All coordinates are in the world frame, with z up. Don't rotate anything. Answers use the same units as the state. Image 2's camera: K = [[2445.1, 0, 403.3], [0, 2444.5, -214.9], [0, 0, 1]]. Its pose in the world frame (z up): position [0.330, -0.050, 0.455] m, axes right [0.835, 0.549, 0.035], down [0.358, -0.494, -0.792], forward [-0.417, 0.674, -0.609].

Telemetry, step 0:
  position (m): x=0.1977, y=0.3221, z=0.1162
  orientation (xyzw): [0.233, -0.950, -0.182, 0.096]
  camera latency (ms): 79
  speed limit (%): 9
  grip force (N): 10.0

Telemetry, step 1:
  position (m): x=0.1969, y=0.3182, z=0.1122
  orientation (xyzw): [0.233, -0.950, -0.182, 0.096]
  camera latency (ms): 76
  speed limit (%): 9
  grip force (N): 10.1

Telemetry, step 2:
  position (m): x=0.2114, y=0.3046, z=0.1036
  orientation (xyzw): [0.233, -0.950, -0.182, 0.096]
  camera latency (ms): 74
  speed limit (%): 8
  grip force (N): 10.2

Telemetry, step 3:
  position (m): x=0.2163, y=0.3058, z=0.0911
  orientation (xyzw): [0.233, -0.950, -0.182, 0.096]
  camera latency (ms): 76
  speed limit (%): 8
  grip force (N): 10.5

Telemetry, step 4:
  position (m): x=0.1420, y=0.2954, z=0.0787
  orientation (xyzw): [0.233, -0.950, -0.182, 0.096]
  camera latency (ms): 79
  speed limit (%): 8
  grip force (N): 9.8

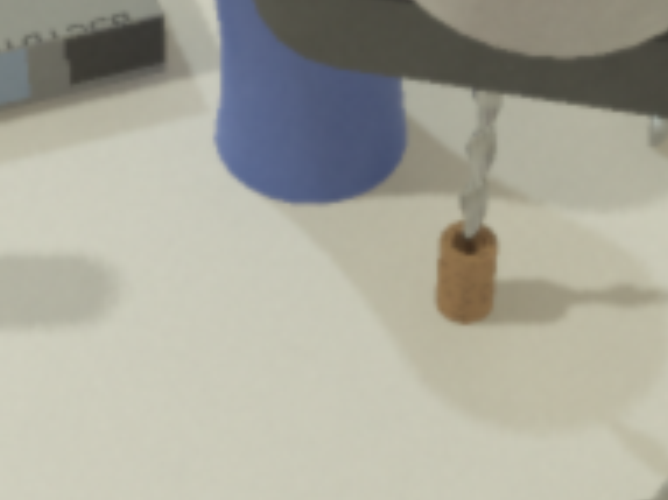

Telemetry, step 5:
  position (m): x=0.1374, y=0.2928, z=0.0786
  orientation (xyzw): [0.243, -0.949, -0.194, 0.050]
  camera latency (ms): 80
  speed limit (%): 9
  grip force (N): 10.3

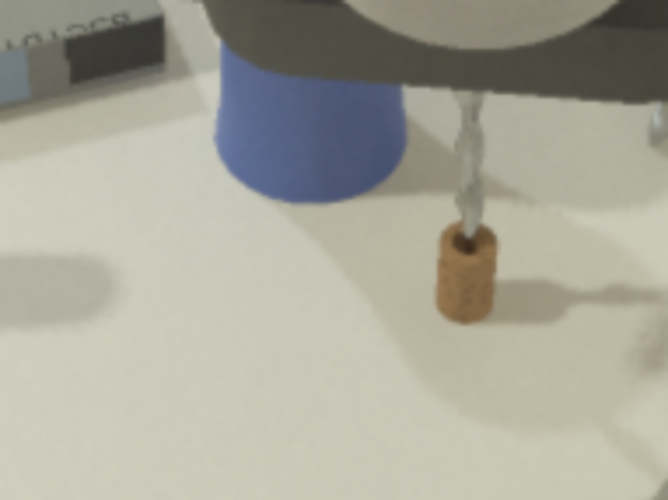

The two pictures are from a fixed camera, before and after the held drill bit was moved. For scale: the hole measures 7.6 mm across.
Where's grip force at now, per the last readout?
10.3 N
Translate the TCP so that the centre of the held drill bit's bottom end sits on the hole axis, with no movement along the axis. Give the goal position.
x=0.1382, y=0.2914, z=0.0786
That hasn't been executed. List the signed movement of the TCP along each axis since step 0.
x=-0.0603, y=-0.0293, z=-0.0376
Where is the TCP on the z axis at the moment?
0.0786 m
